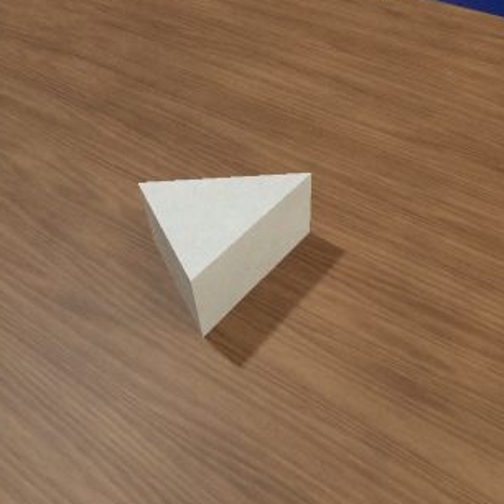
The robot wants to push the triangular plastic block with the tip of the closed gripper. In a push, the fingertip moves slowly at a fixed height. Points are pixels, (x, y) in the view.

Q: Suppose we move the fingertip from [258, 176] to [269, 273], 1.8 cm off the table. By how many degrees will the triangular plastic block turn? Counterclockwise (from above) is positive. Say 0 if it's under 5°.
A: -64
